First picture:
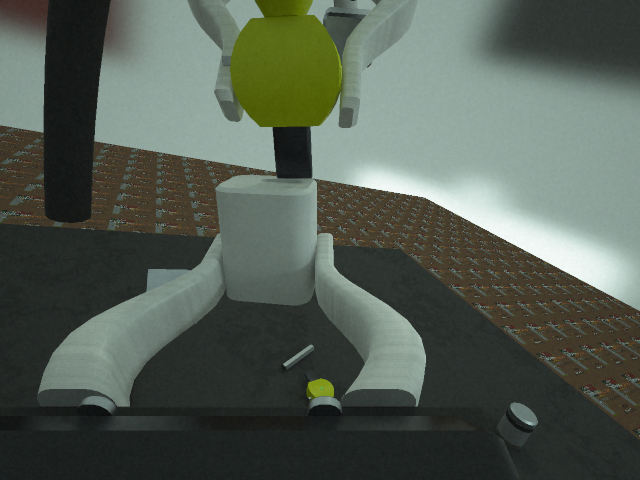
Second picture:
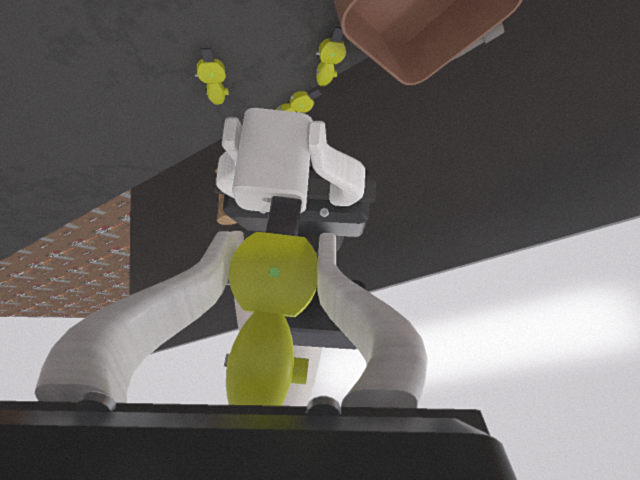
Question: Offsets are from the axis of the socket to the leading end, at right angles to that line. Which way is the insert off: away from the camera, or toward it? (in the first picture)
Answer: away

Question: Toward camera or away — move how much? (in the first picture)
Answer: 2.5 mm toward the camera.

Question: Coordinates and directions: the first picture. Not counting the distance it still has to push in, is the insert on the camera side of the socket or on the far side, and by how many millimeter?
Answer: On the far side, 2.5 mm.

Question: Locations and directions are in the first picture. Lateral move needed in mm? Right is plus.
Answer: -3.8 mm

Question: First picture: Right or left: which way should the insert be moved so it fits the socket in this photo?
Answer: left

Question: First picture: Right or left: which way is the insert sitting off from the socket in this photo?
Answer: right

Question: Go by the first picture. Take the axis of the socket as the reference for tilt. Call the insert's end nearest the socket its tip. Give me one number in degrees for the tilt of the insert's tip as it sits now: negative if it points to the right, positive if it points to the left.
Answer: -2°

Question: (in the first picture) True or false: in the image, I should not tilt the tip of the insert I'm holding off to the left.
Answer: False

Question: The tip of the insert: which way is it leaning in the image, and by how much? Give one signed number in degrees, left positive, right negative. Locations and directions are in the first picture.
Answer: -2°
